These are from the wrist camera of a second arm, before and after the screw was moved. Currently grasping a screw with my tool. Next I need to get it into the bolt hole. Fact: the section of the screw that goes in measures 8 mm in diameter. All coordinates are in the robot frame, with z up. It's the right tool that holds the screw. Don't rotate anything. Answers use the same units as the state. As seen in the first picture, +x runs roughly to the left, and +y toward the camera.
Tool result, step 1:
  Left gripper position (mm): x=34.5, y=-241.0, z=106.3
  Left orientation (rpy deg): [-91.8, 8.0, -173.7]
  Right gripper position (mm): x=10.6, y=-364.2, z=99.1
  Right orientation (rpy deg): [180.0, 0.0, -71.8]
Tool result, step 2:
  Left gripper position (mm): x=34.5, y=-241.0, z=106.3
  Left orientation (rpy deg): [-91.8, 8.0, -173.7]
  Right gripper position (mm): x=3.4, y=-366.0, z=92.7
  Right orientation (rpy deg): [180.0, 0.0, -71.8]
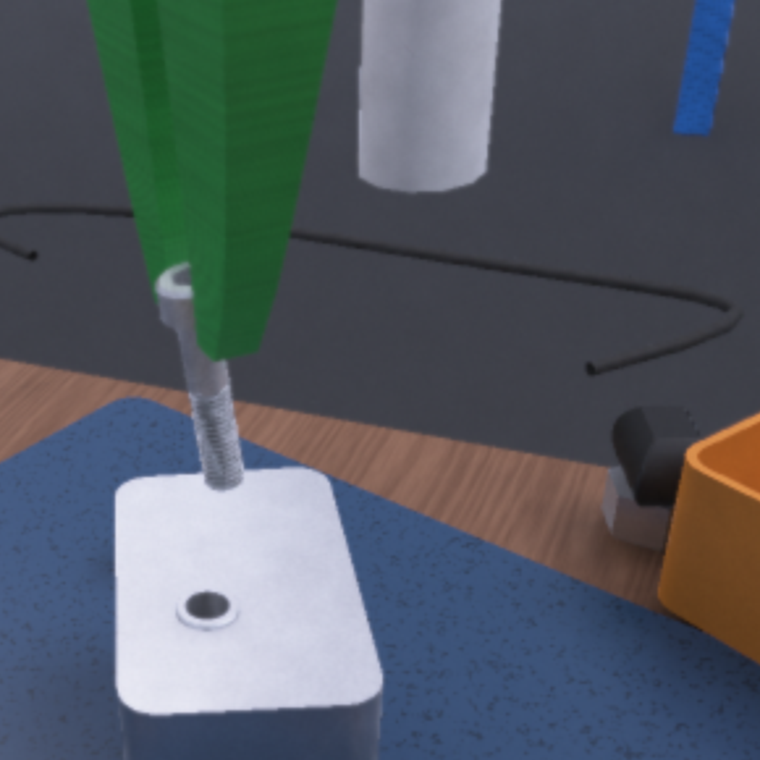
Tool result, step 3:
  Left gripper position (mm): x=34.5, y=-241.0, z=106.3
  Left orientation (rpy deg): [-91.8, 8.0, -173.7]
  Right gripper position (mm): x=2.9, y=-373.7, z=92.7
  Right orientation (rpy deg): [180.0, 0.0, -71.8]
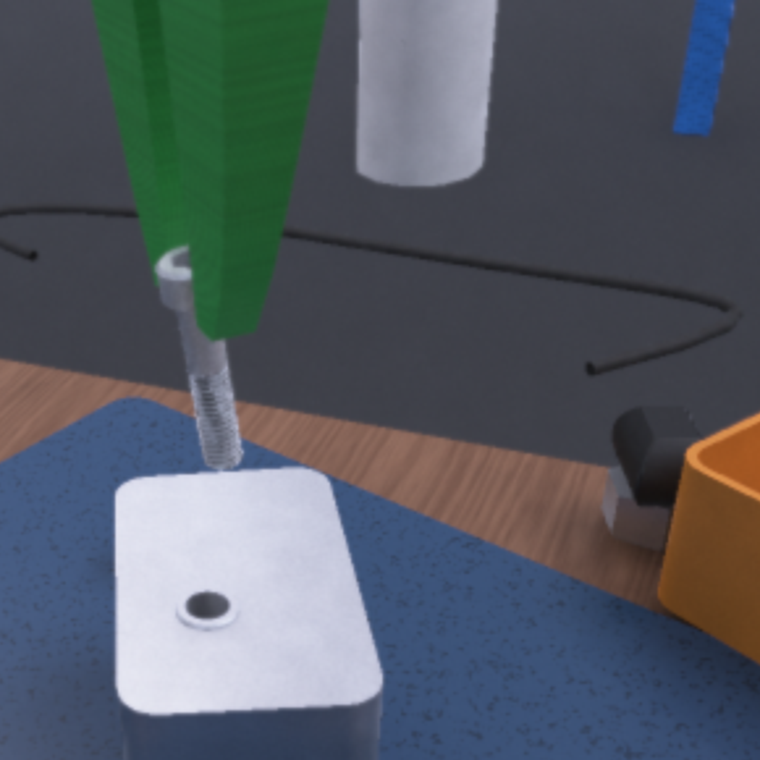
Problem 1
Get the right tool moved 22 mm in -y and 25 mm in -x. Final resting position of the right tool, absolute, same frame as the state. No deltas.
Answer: x=-22.1, y=-395.7, z=92.7

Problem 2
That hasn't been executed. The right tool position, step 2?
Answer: x=3.4, y=-366.0, z=92.7
